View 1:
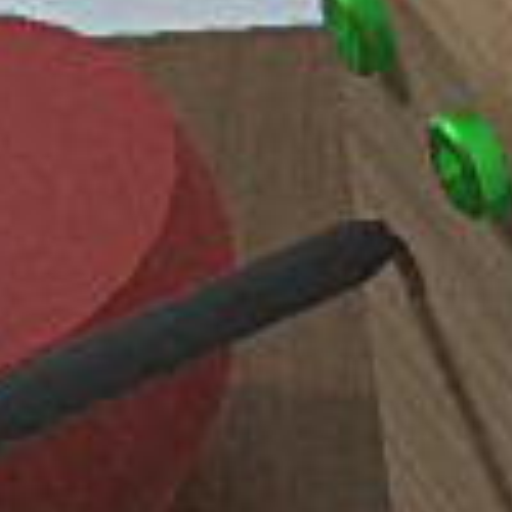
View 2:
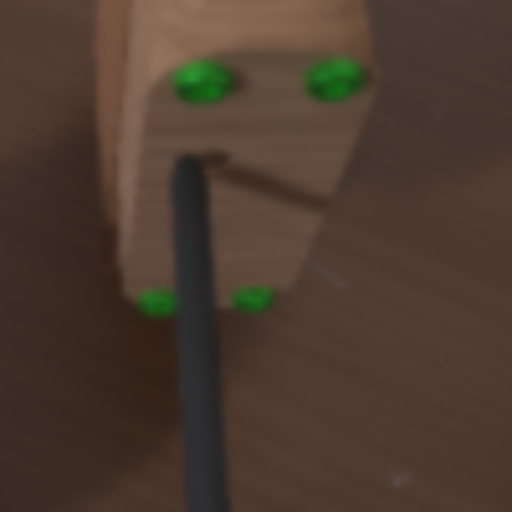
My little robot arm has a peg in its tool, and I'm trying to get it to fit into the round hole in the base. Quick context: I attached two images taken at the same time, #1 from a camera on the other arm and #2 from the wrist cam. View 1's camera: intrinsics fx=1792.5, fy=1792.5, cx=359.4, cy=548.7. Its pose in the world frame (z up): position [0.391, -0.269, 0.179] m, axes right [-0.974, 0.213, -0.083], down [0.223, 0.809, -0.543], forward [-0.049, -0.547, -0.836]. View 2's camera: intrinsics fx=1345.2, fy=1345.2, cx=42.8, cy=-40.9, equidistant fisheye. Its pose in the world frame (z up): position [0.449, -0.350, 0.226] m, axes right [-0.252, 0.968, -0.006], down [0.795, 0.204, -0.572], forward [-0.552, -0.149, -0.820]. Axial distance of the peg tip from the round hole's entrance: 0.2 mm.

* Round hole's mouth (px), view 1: [409, 272]
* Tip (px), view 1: [387, 237]
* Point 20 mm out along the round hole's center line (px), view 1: [141, 393]
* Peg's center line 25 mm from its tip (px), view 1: [50, 387]
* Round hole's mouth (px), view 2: [210, 161]
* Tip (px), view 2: [187, 159]
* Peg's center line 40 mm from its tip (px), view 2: [207, 505]
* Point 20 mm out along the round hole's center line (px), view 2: [222, 325]
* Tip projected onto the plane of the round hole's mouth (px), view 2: [187, 158]
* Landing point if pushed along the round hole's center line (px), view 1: [389, 236]

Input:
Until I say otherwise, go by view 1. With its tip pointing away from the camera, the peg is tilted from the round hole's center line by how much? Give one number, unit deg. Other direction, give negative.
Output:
0
